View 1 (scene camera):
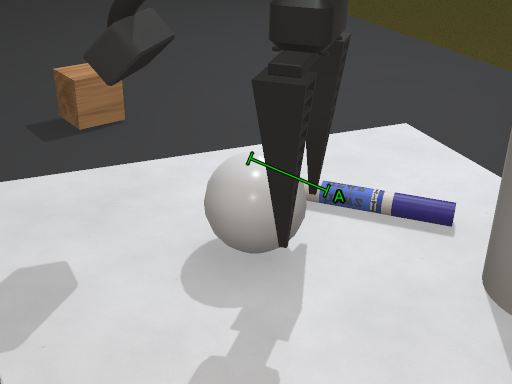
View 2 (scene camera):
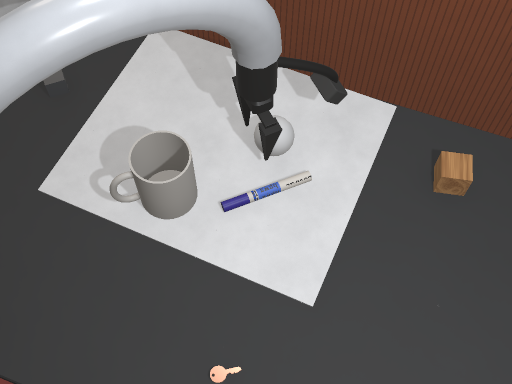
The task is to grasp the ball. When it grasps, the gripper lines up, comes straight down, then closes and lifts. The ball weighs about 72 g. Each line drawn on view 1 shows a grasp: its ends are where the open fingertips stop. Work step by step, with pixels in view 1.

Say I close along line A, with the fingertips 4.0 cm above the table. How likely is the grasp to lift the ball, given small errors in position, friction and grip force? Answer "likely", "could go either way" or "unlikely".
Open fingertips: (250, 158) and (326, 190)
Way in: clear.
The fingers overlap it by 0.8 cm from their tips.
They only catch its edge, so the first finger pushes it aside.
Answer: unlikely
